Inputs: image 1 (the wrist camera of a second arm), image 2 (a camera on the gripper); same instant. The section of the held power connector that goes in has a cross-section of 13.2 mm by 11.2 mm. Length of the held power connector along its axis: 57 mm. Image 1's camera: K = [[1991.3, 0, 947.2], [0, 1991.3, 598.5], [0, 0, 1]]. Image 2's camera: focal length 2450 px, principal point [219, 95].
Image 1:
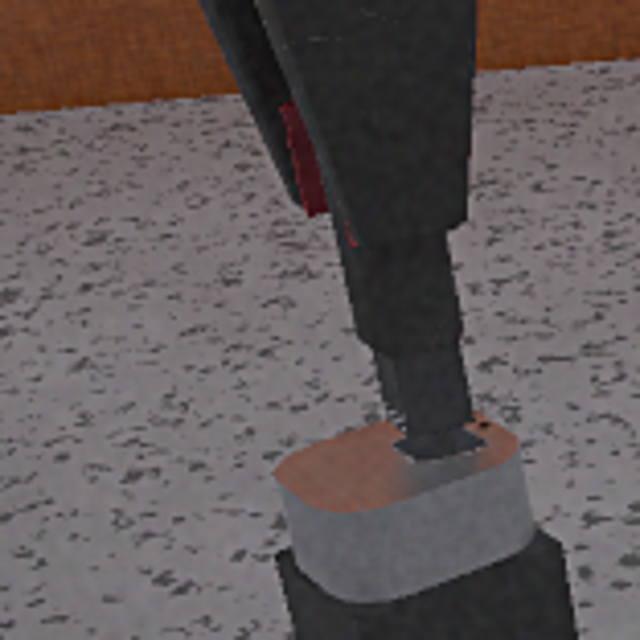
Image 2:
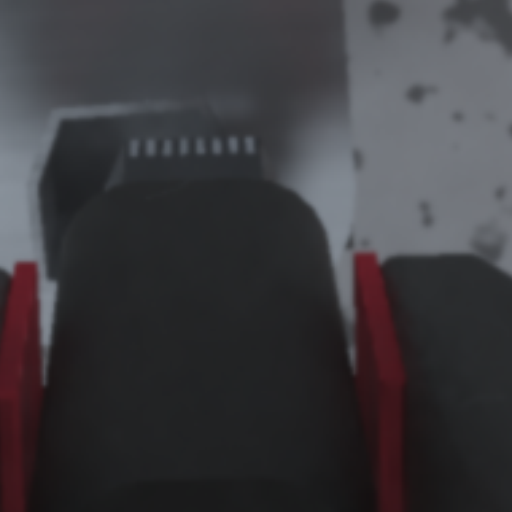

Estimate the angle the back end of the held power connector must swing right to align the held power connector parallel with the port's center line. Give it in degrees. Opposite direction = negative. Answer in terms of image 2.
0

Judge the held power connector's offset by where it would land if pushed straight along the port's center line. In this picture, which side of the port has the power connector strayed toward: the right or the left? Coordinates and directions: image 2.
It has strayed toward the right.

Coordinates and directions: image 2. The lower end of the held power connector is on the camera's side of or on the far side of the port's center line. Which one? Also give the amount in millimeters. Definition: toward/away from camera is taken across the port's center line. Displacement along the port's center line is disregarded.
far side, 1 mm

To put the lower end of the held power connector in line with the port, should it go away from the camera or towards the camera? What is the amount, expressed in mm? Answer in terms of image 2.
towards, 1 mm

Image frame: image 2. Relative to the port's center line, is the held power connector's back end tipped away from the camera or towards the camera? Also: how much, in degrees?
0°

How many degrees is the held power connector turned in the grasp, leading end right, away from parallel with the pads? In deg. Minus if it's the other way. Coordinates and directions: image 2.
0

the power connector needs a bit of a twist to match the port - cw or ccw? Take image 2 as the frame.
ccw

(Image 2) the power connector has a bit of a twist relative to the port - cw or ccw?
cw
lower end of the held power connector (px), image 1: [428, 420]
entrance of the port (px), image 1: [437, 442]
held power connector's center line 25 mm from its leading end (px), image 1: [400, 281]
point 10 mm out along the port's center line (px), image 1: [426, 388]
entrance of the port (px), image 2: [137, 194]
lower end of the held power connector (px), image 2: [194, 214]
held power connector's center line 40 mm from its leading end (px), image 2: [201, 450]
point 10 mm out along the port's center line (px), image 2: [135, 241]
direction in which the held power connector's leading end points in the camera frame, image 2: [-0.02, -0.27, 0.96]
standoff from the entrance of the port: 3 mm
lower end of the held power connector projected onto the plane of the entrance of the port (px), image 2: [193, 202]
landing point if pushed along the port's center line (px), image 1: [431, 434]
